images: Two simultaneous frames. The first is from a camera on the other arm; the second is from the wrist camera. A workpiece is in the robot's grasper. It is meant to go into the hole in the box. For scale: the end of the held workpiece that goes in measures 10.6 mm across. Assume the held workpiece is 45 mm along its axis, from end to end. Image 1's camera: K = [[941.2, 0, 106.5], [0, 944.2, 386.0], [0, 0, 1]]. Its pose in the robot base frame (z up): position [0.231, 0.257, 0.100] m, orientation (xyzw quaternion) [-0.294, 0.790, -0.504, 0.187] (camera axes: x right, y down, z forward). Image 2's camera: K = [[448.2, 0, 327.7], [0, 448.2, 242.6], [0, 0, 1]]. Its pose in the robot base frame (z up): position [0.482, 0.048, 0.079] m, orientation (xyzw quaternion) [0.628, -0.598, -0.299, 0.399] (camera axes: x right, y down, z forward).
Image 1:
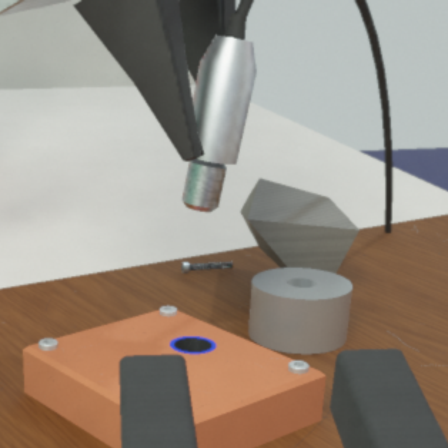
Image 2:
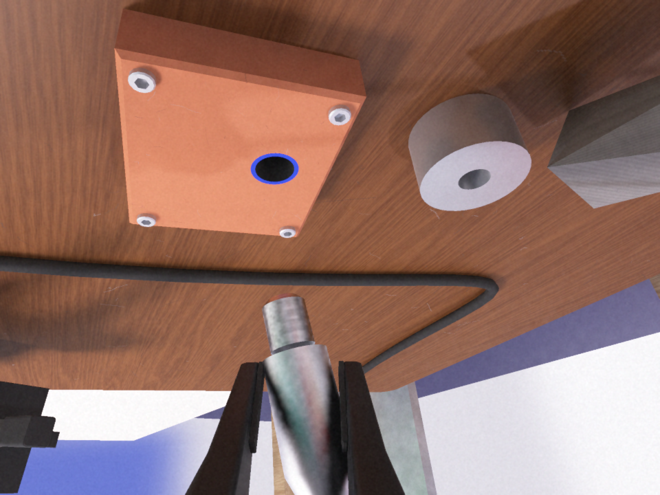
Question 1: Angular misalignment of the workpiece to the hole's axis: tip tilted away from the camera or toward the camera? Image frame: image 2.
toward
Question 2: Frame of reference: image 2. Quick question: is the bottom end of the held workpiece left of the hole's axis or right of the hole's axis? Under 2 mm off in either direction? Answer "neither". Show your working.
Tip at (281, 298), hole at (274, 169)
Gap along the axis ≈ 40.9 mm
Pushed straight in, it lands at (274, 169)
Its miss has a component of 0.0 px right
Scale that way ≈ 3.46 px/mm
Offset = 0.0 / 3.46 = 0.0 mm
So: neither
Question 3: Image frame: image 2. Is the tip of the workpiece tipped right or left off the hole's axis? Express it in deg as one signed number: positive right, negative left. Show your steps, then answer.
Tip at (281, 298)
30 mm back along its center line: (310, 426)
If it were straight, that would be at (289, 429)
The difference has a component of 22.3 px right
At about 4.67 px/mm, that's 22.3 / 4.67 = 4.8 mm
Its back end leans asin(4.8 / 30) = 9° that way, so its tip points left
So: -9
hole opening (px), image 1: (192, 344)
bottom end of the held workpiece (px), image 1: (198, 209)
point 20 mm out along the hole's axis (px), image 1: (195, 280)
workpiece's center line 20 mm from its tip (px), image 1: (214, 136)
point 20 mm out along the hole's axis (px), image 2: (278, 227)
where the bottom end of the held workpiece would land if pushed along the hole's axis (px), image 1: (193, 345)
